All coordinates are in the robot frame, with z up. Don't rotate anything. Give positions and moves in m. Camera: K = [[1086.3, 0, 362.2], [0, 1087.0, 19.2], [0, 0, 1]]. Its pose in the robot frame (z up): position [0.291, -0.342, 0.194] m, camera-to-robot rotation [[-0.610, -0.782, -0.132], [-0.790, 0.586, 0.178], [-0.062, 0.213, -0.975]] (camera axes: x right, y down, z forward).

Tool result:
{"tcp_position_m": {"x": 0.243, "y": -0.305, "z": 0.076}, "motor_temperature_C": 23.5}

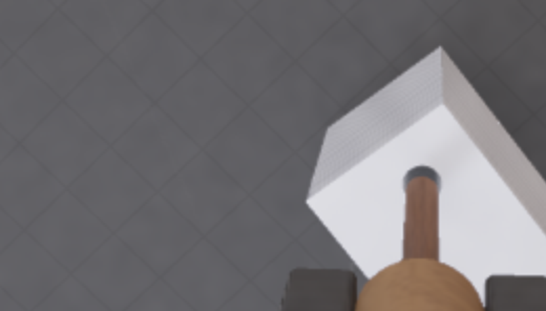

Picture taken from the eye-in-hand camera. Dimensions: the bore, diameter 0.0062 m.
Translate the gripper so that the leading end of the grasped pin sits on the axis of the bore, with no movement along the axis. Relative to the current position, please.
{"x": 0.000, "y": 0.000, "z": 0.000}
